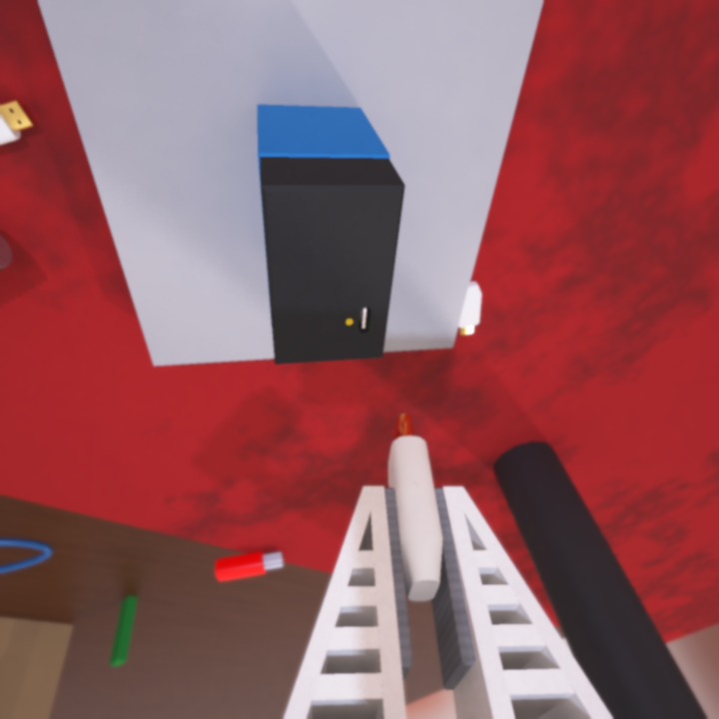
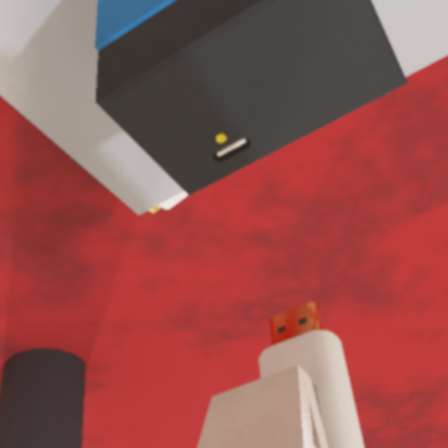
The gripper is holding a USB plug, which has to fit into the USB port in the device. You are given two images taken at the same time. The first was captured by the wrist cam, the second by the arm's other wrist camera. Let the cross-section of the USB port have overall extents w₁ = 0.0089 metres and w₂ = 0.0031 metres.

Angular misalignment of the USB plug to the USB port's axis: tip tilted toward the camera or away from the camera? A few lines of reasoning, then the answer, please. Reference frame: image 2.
If it were straight, the USB plug would be seen about 59° from end-on
It's seen about 52° from end-on
Its tail end leans 59 - 52 = 7° toward the camera, so its tip points away from the camera
=> Away

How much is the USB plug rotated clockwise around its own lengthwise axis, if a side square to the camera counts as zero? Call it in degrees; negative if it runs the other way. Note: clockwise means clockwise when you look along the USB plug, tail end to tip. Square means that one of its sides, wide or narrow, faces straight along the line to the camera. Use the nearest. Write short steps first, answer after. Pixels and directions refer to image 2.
Across its tip, its midline runs from (270, 321) to (316, 303)
Square to the camera, that would run from (267, 316) to (319, 309)
So it's rolled about 22° counterclockwise
=> -22

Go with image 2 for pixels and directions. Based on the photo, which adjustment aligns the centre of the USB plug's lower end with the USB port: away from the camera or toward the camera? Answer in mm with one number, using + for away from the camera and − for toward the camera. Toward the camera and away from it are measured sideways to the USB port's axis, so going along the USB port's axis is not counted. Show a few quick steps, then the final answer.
Image 2: tip at (293, 312), USB port at (231, 150)
Image 1: tip at (402, 426), USB port at (364, 320)
Let g be the gap along the axis, d the offset away from image 2's camera, and s the offset to the right in image 2
s ≈ 5.2 mm
In image 2 it looks 26.9 mm out along the axis: 0.67 g + 0.74 d - 0.02 s = 26.9
In image 1 it looks 1.4 mm across the axis (right is positive): 0.79 d + 0.62 s = 1.4
Solving: g = 42.9 mm, d = -2.3 mm
=> +2.3

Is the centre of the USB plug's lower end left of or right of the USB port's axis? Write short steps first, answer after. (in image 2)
Tip at (293, 312), USB port at (231, 150)
Gap along the axis ≈ 42.8 mm
Pushed straight in, it lands at (254, 137)
Its miss has a component of 25.0 px right
Scale that way ≈ 4.81 px/mm
Offset = 25.0 / 4.81 = 5.2 mm
=> Right
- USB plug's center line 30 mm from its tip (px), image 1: (422, 578)
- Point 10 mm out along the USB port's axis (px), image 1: (371, 343)
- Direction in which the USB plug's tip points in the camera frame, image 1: [-0.04, -0.67, 0.74]
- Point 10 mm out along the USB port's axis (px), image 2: (237, 183)
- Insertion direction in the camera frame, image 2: [-0.11, -0.75, 0.66]
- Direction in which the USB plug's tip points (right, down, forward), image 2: [-0.04, -0.67, 0.74]
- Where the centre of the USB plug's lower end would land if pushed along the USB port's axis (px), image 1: (365, 303)

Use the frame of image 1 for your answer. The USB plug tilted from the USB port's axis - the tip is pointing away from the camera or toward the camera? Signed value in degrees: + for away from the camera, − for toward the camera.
+2

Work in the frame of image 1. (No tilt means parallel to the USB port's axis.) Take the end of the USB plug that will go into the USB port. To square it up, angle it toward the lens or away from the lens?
Toward the lens
